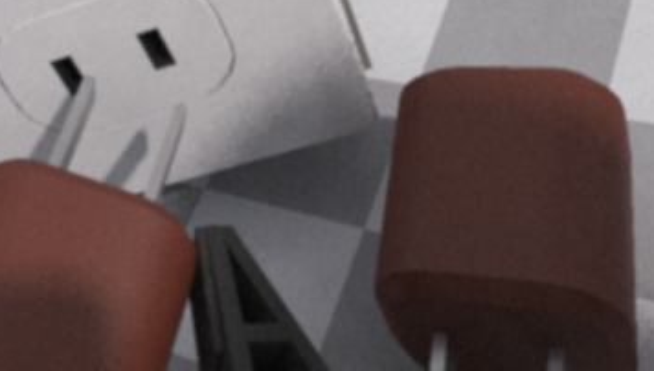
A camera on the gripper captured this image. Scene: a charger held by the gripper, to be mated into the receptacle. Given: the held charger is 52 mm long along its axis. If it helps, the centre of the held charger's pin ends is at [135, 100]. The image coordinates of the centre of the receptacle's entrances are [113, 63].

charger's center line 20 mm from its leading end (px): [85, 232]
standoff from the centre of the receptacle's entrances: 5.3 mm
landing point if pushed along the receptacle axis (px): [132, 71]

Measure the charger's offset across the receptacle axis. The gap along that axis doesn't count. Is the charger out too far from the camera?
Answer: Yes

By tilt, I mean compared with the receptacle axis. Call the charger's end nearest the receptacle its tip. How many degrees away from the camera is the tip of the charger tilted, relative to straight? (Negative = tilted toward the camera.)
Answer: -9°

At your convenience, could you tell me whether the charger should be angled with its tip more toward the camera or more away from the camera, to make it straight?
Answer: Away

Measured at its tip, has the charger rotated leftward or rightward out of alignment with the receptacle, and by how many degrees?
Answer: Rightward, 24°

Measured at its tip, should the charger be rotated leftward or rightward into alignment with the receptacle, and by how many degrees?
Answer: Leftward, 24°

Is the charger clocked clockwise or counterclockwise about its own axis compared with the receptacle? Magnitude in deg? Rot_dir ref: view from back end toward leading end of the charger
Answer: 24° clockwise
